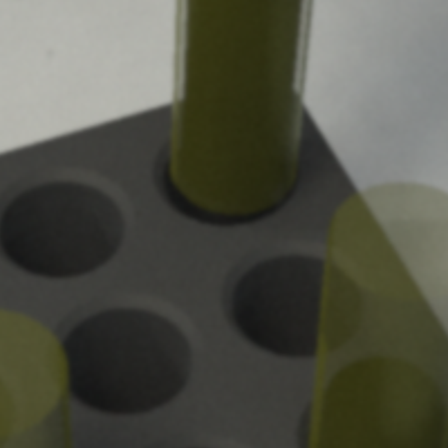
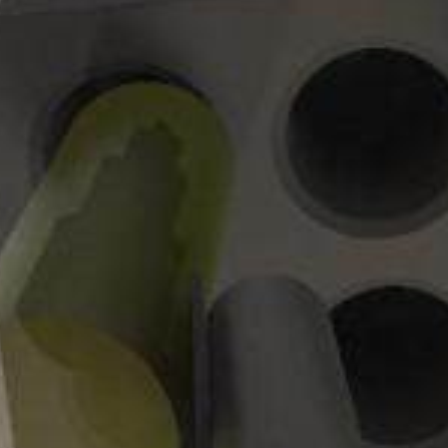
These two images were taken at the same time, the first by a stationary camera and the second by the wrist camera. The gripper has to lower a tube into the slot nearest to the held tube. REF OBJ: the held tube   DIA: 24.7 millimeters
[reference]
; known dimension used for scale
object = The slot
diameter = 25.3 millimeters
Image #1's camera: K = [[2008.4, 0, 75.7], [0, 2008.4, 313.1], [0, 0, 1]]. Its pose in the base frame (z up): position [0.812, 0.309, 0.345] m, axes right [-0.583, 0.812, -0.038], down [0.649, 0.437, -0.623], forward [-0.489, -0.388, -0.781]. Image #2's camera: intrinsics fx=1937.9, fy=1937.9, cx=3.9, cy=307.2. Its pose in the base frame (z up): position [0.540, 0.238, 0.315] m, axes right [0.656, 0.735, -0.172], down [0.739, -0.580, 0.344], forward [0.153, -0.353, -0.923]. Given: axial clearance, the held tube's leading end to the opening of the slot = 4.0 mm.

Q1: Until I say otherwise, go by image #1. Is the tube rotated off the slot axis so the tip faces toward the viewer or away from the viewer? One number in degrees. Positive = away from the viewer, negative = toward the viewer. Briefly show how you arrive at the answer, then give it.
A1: Tip at (233, 170)
30 mm back along its center line: (240, 61)
If it were straight, that would be at (236, 61)
The difference has a component of 0.1 px toward the viewer
At about 3.78 px/mm, that's 0.1 / 3.78 = 0.0 mm
Its rear end leans asin(0.0 / 30) = 0° that way
Final answer: 0
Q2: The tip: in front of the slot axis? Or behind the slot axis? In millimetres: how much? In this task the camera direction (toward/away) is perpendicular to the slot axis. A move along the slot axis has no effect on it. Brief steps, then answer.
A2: Image #1: tip at (233, 170), slot at (225, 172)
Image #2: tip at (149, 166), slot at (127, 160)
Let g be the gap along the axis, d the offset away from image #1's camera, and s the offset to the right in image #1
s ≈ 1.5 mm
In image #1 it looks 0.3 mm out along the axis: 0.68 g + 0.74 d = 0.3
In image #2 it looks 3.1 mm across the axis (right is positive): -1.0 d - 0.07 s = 3.1
Solving: g = 3.9 mm, d = -3.2 mm
Final answer: 3.2 mm in front
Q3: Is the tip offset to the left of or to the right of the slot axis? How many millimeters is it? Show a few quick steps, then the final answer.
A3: Tip at (233, 170), slot at (225, 172)
Gap along the axis ≈ 4.0 mm
Pushed straight in, it lands at (232, 184)
Its miss has a component of 7.3 px to the right
Scale that way ≈ 5.02 px/mm
Offset = 7.3 / 5.02 = 1.5 mm
Final answer: 1.5 mm right
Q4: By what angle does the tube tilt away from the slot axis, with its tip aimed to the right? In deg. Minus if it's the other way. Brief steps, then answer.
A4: Tip at (233, 170)
30 mm back along its center line: (240, 61)
If it were straight, that would be at (236, 61)
The difference has a component of 3.5 px to the right
At about 5.39 px/mm, that's 3.5 / 5.39 = 0.6 mm
Its rear end leans asin(0.6 / 30) = 1° that way, so its tip points to the left
Final answer: -1
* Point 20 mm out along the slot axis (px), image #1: (227, 101)
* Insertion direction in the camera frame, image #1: [0.04, 0.62, 0.78]
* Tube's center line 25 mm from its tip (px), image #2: (130, 215)
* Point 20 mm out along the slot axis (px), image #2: (110, 201)
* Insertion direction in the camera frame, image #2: [0.17, -0.34, 0.92]
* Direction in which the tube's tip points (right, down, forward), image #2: [0.16, -0.33, 0.93]
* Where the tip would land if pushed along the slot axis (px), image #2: (151, 158)
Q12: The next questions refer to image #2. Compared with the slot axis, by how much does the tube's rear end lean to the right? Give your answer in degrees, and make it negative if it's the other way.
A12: 0
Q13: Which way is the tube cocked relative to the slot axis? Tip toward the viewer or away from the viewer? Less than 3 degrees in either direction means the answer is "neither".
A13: neither
